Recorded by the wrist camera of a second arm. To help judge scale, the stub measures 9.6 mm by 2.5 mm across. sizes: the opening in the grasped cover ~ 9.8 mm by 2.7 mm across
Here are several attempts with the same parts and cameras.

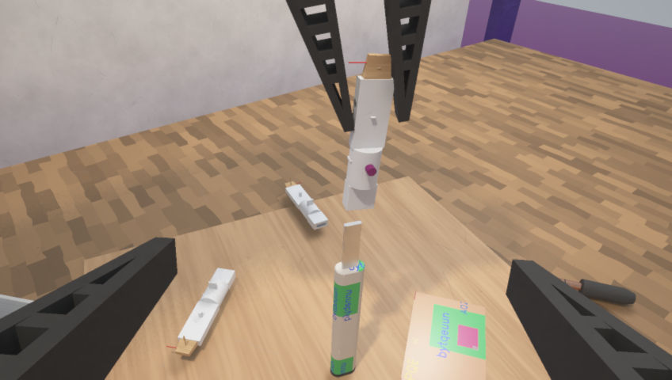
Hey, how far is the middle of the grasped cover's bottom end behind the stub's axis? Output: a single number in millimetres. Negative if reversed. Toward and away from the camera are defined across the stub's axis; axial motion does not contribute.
+4.2
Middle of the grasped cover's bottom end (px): (357, 205)

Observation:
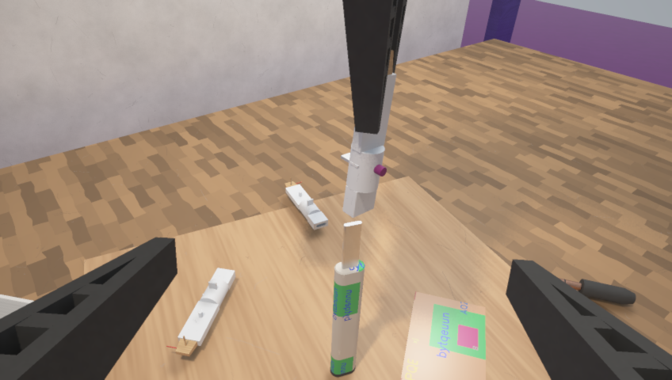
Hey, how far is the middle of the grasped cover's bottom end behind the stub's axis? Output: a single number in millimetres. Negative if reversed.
-4.1
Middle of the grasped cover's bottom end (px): (358, 209)

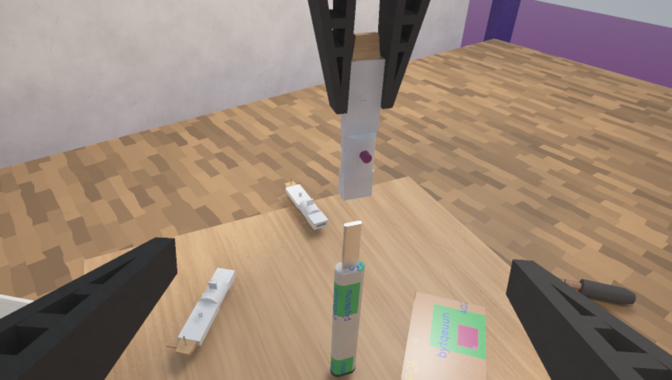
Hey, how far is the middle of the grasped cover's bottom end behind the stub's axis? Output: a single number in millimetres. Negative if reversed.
0.0
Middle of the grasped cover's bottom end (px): (354, 194)

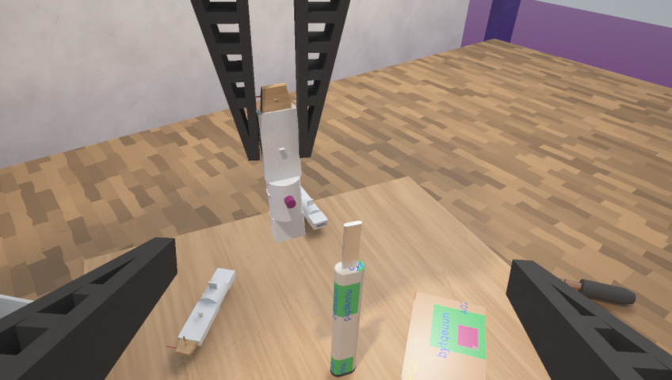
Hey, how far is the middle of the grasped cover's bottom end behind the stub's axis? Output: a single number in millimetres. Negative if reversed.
-9.6
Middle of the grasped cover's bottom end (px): (288, 234)

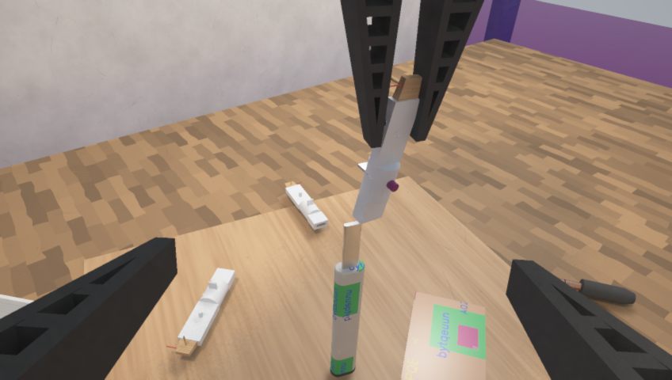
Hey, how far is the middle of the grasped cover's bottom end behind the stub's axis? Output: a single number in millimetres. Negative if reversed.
+3.0
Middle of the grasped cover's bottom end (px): (367, 216)
